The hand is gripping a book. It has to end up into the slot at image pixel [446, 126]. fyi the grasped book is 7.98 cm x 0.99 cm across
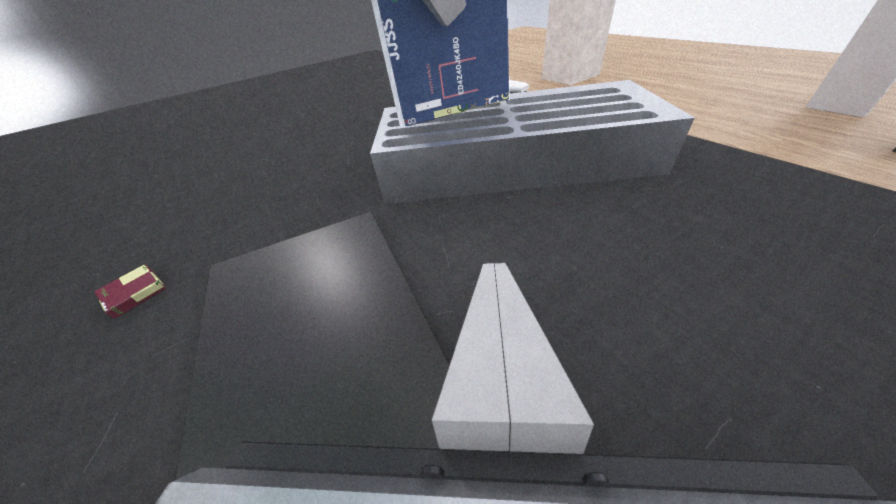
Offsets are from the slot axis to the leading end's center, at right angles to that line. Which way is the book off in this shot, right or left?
It's off to the right.
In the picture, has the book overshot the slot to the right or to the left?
It has overshot to the right.
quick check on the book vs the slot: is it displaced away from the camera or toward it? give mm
away from the camera, 14 mm
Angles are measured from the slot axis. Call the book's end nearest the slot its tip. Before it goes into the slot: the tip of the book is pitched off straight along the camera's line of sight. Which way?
Toward the lens
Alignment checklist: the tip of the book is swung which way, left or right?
right
